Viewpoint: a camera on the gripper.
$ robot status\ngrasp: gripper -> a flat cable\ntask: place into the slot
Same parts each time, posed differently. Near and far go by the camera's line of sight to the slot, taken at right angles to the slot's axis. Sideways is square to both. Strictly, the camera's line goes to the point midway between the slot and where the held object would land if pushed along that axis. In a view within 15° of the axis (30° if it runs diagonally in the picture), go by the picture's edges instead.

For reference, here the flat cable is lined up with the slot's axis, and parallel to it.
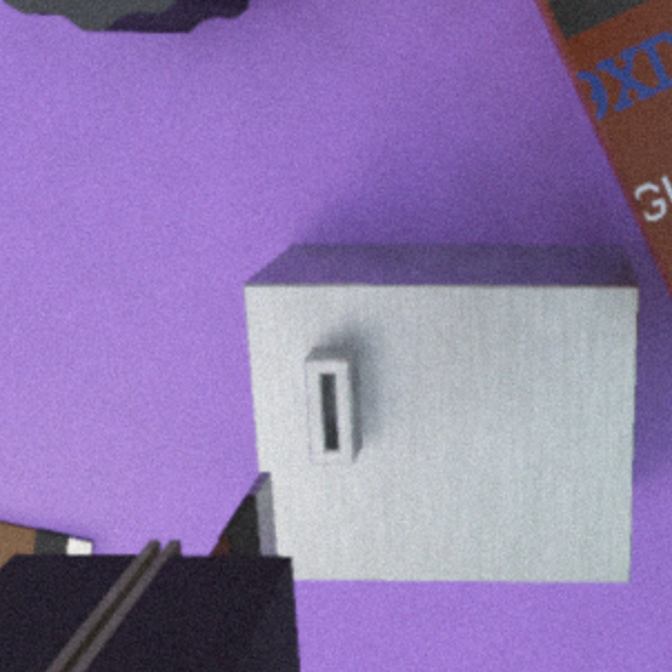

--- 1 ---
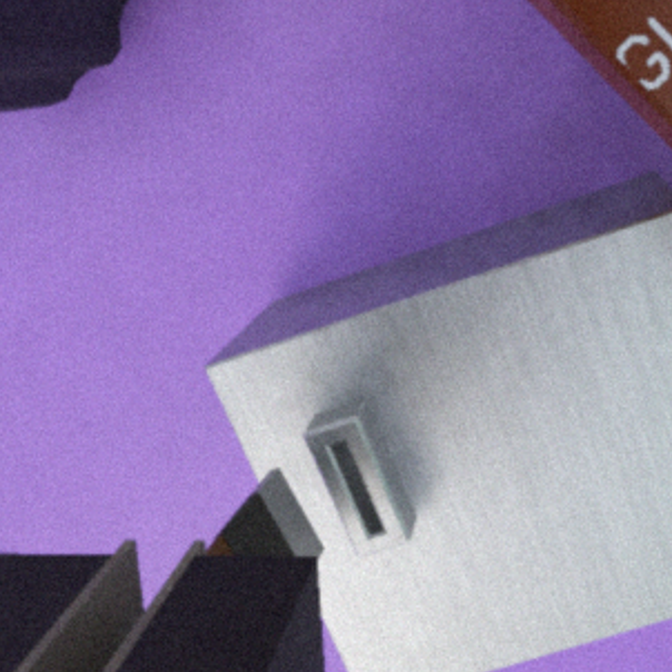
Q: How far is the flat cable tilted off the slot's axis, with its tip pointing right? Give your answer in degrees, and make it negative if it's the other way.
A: 6

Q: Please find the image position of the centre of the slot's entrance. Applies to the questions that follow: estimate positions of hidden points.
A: (356, 490)

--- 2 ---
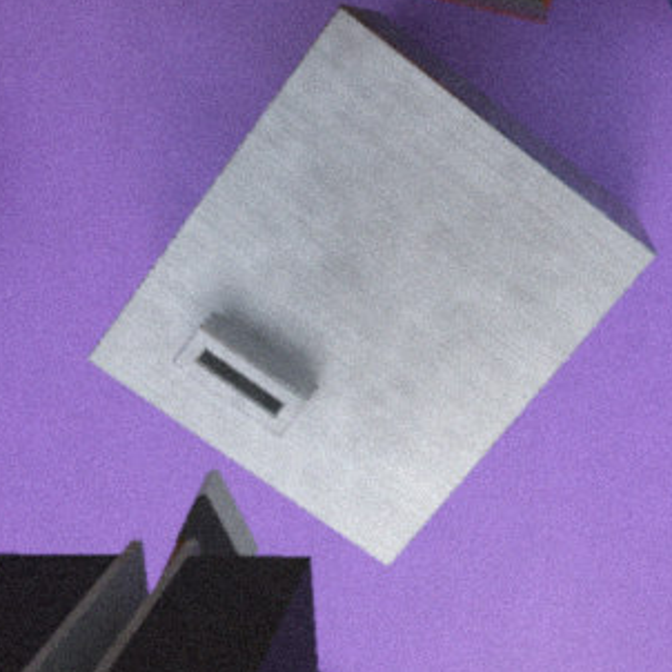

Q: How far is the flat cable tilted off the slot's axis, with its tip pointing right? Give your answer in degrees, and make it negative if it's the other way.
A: -9

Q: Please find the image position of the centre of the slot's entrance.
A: (239, 383)

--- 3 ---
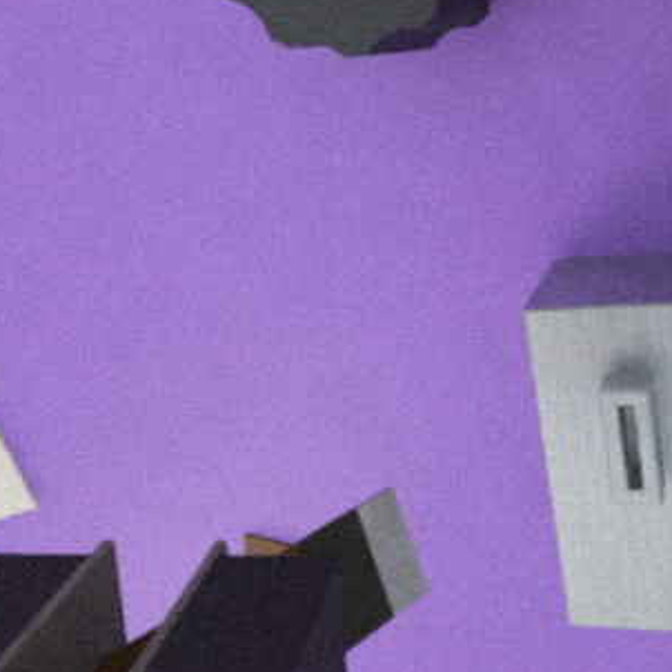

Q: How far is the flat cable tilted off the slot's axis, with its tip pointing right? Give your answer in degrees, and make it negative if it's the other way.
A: 29

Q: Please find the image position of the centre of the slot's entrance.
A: (630, 449)

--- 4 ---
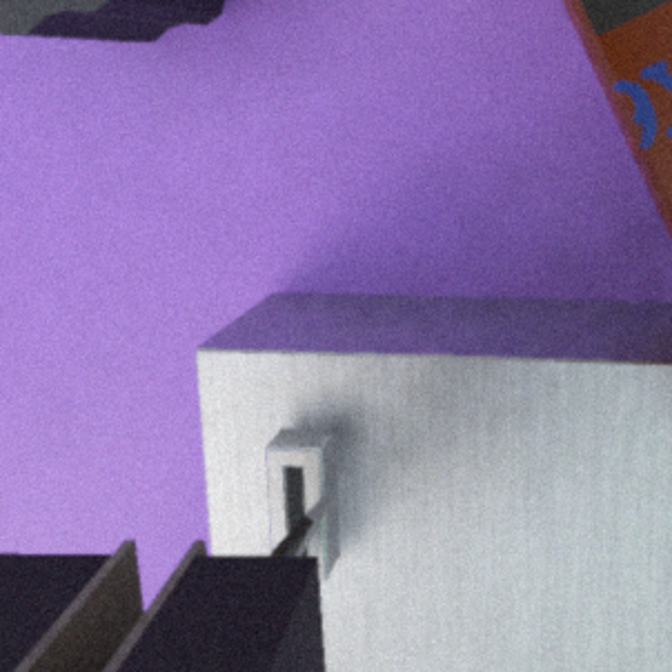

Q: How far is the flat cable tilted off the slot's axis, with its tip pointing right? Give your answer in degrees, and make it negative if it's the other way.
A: 8

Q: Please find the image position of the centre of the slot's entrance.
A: (295, 516)

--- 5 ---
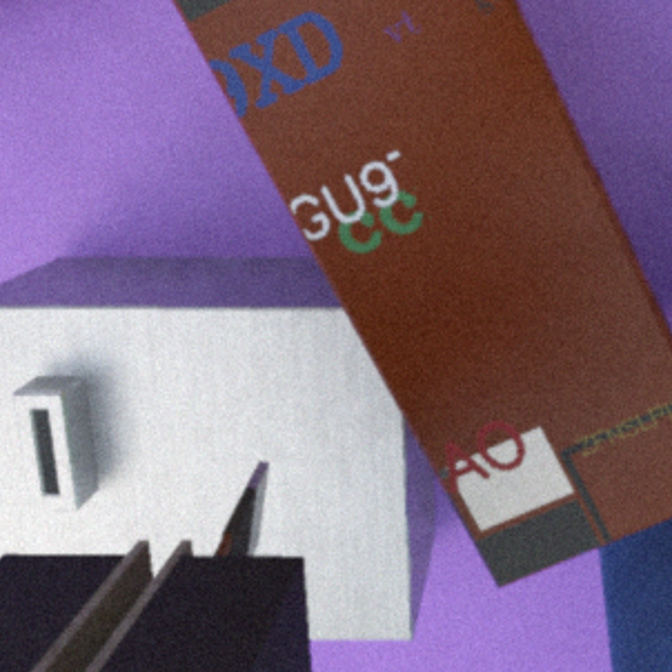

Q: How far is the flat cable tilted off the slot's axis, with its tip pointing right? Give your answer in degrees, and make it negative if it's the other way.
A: -5

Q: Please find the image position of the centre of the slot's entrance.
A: (45, 453)
